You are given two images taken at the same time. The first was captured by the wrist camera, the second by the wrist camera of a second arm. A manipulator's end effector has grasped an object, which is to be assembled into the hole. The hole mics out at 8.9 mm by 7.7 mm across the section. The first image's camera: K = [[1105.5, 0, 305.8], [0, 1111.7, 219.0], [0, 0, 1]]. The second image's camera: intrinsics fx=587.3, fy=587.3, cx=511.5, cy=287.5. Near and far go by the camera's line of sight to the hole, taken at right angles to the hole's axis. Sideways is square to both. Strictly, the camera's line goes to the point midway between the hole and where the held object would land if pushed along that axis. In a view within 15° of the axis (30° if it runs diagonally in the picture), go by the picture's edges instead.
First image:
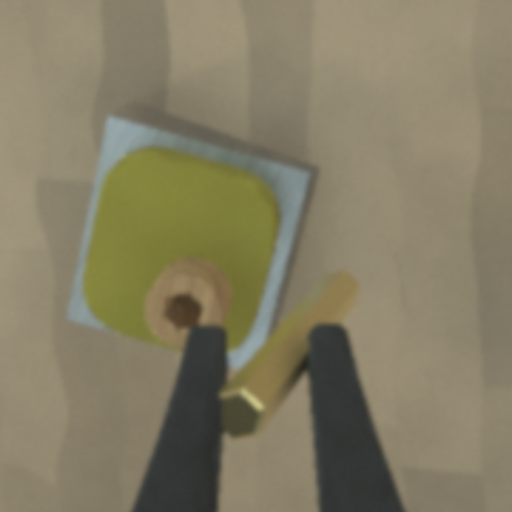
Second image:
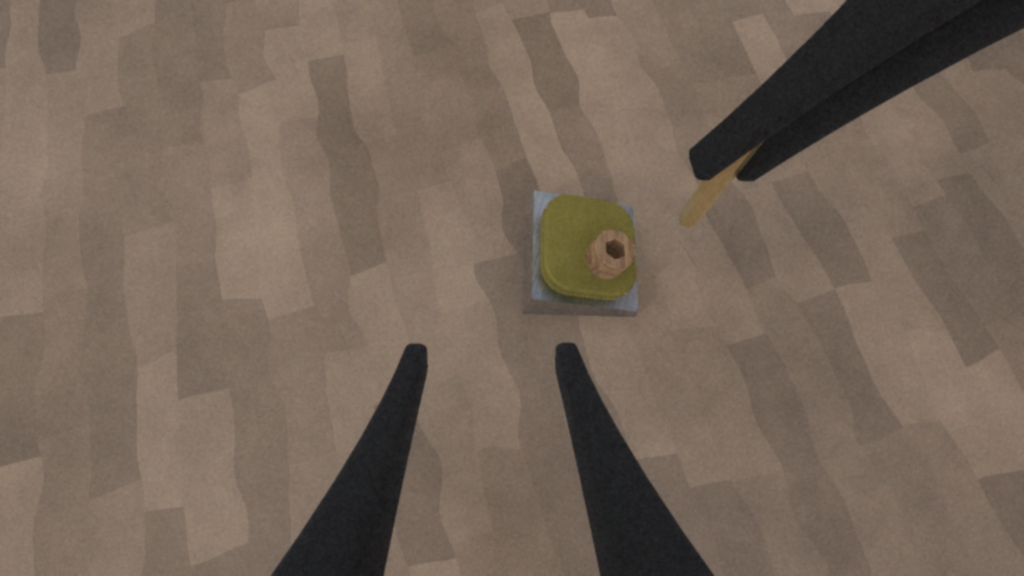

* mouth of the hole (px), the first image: [183, 312]
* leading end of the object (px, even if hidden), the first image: [341, 288]
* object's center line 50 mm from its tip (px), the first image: [267, 379]
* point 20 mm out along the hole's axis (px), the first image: [160, 350]
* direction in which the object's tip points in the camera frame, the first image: [0.26, -0.22, 0.94]
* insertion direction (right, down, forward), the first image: [0.11, -0.28, 0.95]
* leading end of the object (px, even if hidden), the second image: [687, 220]
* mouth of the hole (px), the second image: [615, 248]
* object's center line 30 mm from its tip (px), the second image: [718, 179]
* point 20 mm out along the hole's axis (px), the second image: [639, 225]
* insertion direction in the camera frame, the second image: [-0.25, 0.35, 0.90]
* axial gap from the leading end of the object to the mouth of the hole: 3.0 mm
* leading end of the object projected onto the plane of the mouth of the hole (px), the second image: [683, 223]
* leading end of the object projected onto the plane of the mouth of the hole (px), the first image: [342, 283]
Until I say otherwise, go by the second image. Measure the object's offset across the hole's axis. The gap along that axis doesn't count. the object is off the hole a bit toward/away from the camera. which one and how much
away, 32.2 mm
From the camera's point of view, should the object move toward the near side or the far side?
Toward the near side.
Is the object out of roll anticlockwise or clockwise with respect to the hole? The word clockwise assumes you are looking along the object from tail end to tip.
anticlockwise
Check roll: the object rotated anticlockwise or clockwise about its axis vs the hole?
anticlockwise
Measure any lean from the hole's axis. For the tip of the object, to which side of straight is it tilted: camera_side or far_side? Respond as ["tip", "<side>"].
["tip", "far_side"]
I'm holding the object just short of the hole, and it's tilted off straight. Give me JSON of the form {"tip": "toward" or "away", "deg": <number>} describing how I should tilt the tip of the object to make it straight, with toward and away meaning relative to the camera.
{"tip": "toward", "deg": 6}
